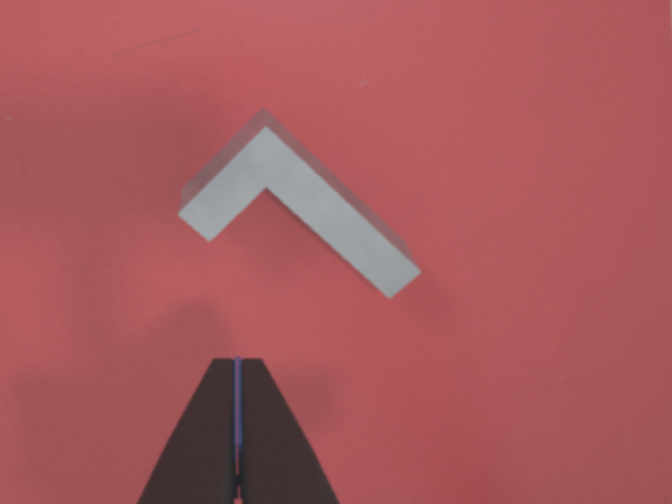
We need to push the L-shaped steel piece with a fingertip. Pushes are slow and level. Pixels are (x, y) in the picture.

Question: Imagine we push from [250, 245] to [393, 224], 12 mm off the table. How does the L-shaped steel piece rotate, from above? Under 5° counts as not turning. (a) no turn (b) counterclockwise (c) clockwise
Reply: b
